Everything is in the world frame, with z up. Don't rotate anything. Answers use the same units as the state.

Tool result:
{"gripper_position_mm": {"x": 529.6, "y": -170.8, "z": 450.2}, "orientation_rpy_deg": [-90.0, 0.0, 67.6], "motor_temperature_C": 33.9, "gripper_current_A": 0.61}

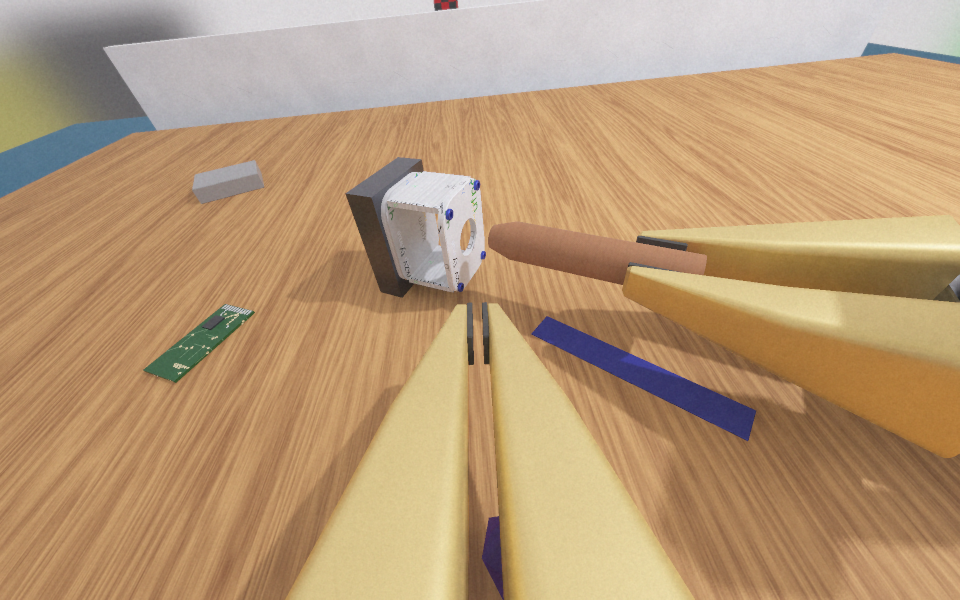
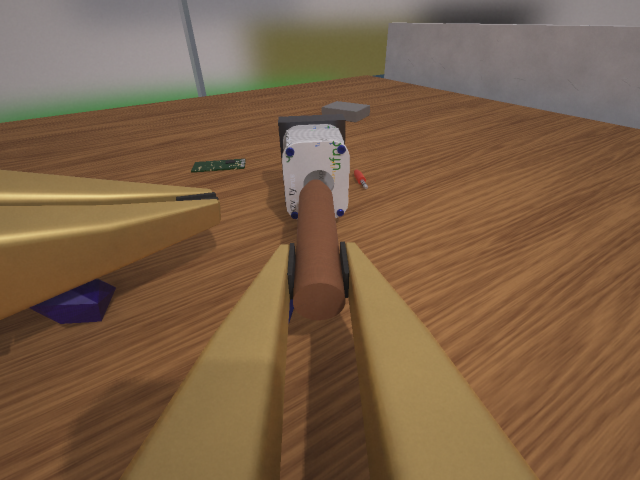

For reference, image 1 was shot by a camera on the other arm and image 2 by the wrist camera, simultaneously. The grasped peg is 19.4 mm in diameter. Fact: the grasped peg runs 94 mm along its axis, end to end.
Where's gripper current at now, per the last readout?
0.61 A
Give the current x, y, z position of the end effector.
{"x": 529.6, "y": -170.8, "z": 450.2}
